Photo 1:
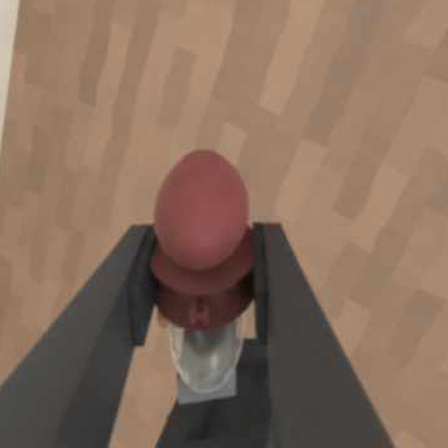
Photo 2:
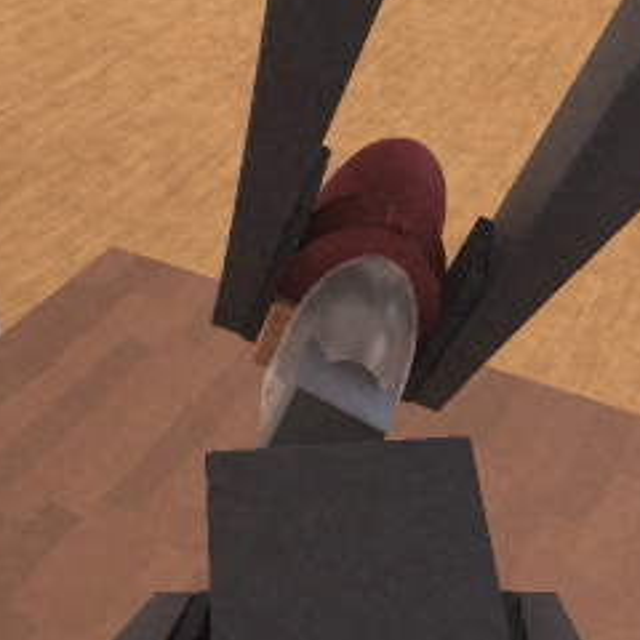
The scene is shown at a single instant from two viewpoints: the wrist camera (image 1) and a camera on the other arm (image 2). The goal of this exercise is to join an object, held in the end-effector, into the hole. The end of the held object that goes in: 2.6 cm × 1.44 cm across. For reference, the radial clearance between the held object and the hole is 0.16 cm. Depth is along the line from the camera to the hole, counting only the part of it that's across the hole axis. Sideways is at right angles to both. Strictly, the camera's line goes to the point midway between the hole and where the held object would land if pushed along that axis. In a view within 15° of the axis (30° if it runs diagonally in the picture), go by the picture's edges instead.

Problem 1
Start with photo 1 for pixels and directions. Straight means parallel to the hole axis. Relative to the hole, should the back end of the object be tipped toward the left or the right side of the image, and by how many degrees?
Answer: Toward the left side, 17 degrees
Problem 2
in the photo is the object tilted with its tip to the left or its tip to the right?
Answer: left
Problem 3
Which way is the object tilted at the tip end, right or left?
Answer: Left
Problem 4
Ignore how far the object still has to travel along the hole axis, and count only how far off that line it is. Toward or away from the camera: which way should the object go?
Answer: Toward the camera
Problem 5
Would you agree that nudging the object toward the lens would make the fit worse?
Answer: No
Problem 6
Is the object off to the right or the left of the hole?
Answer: It's off to the left.
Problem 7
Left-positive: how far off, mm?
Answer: 2 mm
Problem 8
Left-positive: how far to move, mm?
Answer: -2 mm
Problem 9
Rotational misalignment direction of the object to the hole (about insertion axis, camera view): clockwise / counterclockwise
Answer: counterclockwise
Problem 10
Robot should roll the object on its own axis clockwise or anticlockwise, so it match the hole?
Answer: clockwise
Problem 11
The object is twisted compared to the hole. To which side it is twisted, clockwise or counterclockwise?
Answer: Counterclockwise
